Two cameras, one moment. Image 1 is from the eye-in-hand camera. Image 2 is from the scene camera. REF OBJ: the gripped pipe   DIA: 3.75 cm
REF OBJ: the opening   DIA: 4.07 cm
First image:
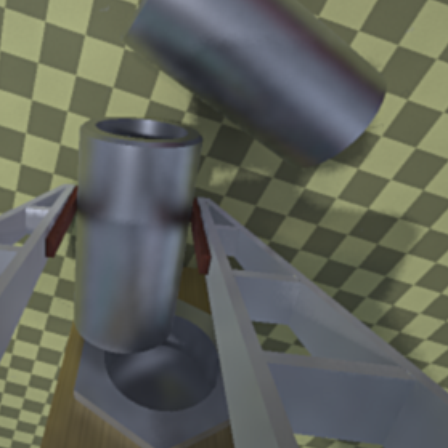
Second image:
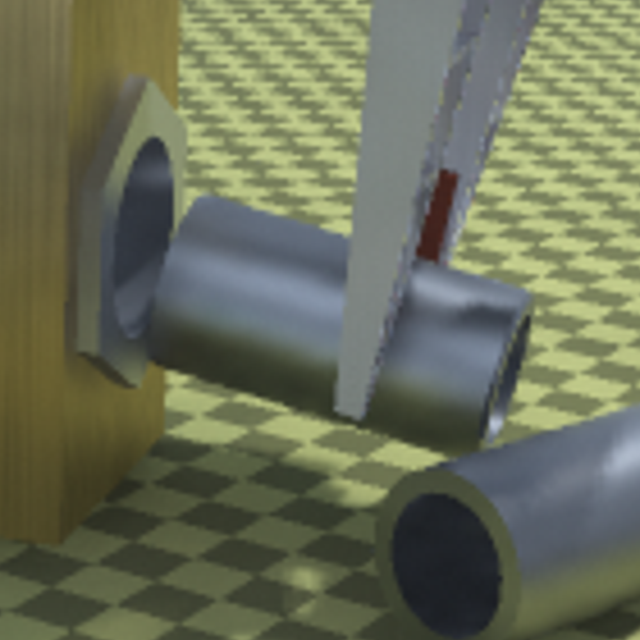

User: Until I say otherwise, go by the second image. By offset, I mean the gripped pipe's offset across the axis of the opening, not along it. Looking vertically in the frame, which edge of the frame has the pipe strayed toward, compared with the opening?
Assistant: The bottom edge
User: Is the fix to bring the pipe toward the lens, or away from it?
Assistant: Toward the lens, 17.9 mm.
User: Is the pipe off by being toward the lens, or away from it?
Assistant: Away from the lens, 17.9 mm.
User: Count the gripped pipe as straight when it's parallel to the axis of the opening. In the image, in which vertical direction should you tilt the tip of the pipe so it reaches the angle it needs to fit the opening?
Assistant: Down
